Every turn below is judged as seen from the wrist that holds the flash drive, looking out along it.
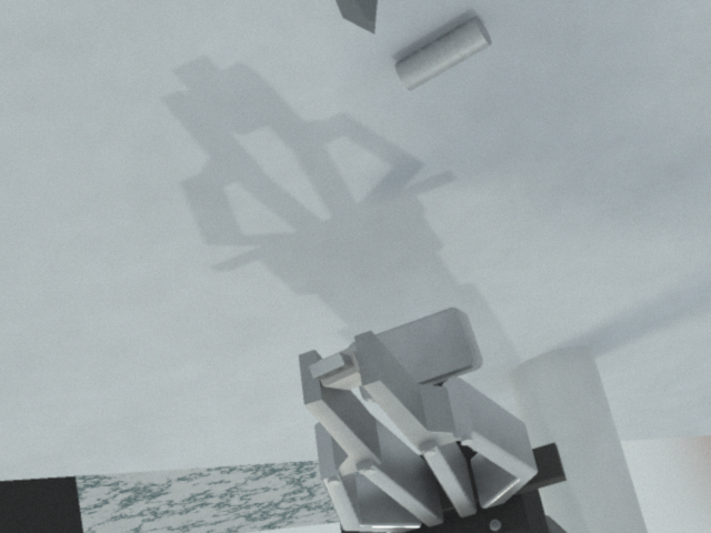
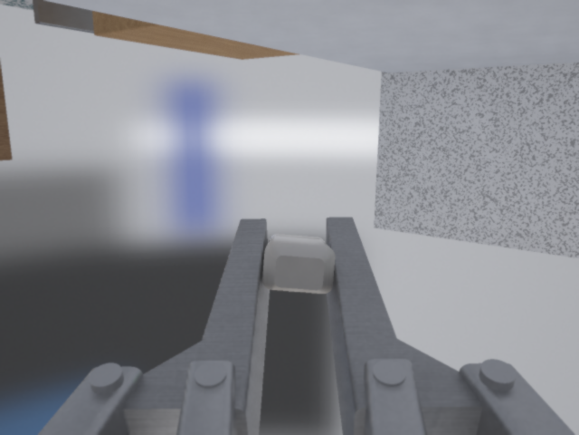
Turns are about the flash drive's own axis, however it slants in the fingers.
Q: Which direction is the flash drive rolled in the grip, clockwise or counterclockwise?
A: Clockwise

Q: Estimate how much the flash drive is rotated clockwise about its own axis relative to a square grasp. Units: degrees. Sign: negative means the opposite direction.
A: 5.7
